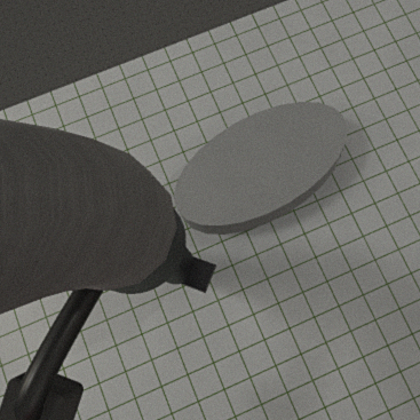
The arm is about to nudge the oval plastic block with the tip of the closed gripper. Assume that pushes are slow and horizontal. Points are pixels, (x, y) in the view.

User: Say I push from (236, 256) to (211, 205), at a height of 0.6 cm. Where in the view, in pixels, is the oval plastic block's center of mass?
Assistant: (262, 168)

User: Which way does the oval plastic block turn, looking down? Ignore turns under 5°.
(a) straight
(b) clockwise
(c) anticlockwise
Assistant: b
